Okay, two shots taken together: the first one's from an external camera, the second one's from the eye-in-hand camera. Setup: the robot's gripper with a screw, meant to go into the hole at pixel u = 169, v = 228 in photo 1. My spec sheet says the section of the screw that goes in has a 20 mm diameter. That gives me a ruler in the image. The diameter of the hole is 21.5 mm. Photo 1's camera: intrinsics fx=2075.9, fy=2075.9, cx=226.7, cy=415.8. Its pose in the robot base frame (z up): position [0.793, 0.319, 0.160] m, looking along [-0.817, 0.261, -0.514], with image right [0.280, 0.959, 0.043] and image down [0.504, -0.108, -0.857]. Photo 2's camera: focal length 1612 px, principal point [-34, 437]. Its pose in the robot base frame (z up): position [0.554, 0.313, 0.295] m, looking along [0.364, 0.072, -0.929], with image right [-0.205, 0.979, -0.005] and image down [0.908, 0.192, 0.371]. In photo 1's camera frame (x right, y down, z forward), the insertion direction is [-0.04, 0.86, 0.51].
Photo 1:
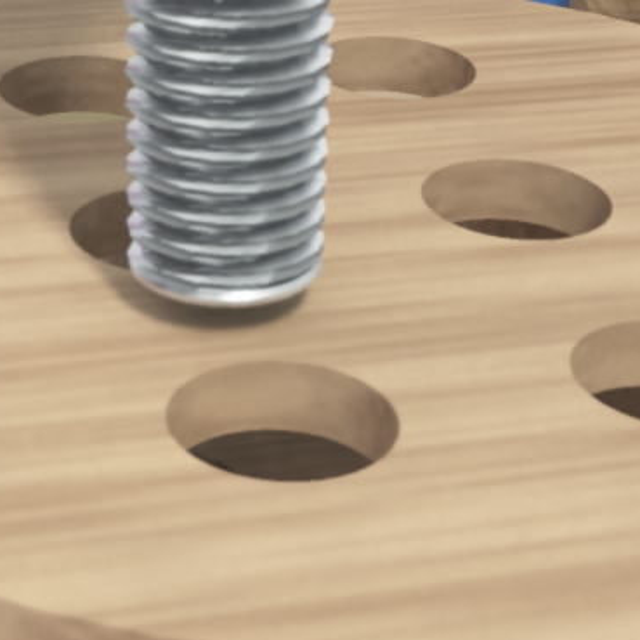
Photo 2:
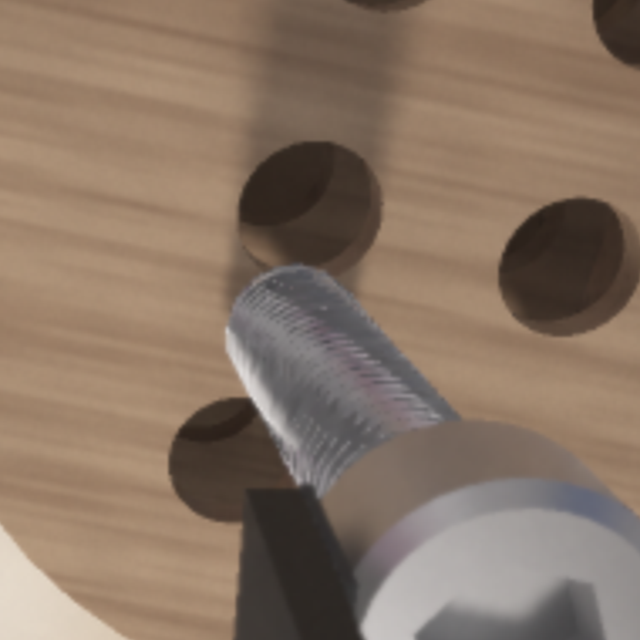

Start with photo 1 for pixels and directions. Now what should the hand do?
Swing the screw's back end 2.2° toward the viewer, pivoting on its leading end. Shift the screw 6 mm to the left and 16 mm away from the viewer. Then guide it straight in.
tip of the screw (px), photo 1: [225, 268]
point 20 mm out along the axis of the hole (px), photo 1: [174, 52]
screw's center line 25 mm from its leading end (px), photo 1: [229, 26]
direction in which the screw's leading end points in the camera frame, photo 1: [-0.02, 0.88, 0.48]
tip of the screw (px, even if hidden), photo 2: [290, 328]
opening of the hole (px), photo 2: [309, 213]
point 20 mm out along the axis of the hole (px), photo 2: [338, 249]
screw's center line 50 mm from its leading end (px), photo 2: [365, 438]
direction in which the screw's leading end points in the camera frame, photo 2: [0.01, -0.33, 0.94]
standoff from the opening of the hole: 3 mm
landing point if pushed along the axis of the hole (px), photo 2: [286, 321]
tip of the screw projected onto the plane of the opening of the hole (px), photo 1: [223, 298]
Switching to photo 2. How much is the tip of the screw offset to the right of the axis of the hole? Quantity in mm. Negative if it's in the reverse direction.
-2
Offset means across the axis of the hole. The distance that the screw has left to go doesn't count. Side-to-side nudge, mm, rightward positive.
2 mm
